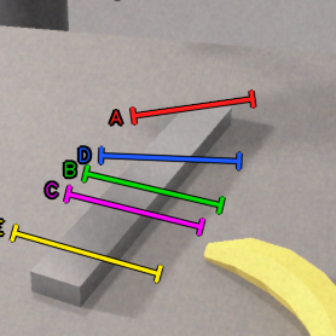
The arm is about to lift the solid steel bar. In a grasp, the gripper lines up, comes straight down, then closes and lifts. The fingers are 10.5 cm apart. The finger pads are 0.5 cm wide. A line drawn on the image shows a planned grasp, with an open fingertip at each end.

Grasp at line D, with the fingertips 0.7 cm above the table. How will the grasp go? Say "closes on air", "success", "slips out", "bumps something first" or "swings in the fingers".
swings in the fingers
